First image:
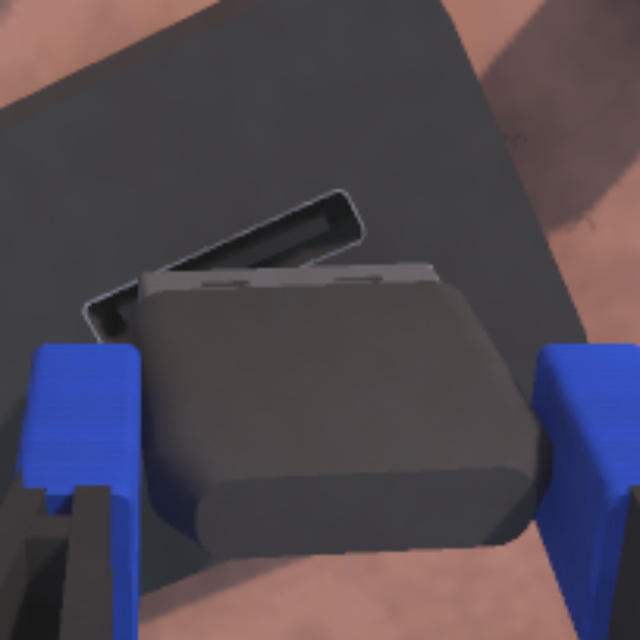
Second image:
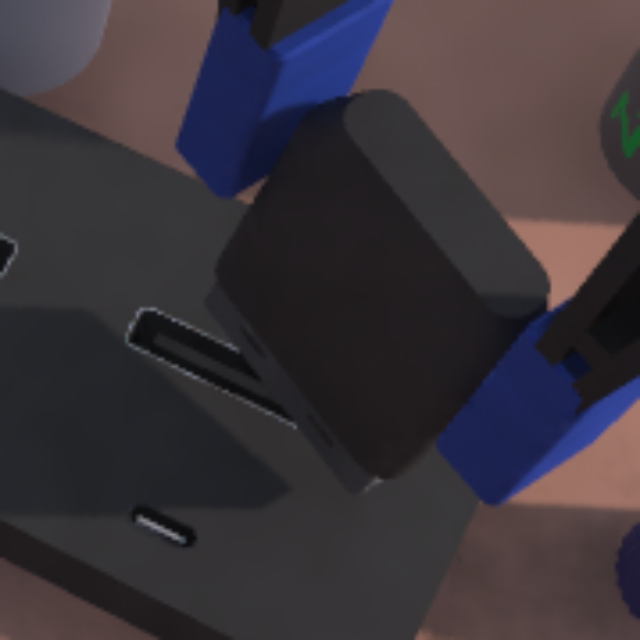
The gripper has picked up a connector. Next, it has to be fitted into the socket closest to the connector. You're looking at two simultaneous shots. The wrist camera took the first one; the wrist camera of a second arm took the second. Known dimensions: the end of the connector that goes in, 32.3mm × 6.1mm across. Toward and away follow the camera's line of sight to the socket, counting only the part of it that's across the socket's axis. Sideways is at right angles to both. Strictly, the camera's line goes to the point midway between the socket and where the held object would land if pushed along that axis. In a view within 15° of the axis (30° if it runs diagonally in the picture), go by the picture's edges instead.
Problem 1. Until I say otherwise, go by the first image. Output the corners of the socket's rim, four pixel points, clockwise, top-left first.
[82, 307], [342, 188], [366, 237], [107, 352]

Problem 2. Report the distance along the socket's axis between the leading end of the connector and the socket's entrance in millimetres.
6 mm

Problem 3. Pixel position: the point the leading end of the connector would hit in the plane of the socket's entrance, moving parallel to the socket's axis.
[282, 269]

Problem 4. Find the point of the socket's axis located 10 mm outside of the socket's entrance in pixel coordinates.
[223, 310]

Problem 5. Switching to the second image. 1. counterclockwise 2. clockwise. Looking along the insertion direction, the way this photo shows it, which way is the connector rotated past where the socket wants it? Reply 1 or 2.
2

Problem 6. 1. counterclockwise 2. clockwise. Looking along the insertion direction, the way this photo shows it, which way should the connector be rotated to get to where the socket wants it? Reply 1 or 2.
1

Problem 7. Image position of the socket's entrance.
[244, 377]

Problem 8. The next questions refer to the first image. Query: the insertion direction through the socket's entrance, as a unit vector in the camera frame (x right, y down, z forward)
[0.02, -0.42, 0.91]

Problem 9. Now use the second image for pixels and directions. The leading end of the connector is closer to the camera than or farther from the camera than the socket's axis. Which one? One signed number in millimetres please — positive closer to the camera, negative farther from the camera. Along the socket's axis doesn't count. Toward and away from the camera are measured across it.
3

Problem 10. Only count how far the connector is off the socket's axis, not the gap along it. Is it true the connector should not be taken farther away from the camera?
No

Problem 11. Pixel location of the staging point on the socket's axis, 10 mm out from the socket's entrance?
[265, 335]

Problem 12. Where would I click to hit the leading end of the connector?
[293, 388]

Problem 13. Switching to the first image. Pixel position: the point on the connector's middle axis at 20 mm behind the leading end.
[317, 379]

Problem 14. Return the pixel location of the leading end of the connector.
[285, 292]

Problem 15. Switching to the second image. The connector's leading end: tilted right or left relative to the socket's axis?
Left

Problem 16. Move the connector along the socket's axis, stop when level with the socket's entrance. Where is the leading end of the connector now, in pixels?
[279, 412]

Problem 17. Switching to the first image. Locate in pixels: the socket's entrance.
[222, 272]

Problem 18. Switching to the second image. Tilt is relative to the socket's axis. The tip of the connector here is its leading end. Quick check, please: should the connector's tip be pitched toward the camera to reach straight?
Yes

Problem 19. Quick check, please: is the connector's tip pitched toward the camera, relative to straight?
No

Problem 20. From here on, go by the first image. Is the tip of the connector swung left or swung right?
It's swung left.

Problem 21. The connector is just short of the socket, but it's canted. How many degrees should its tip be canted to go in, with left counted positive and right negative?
-6°
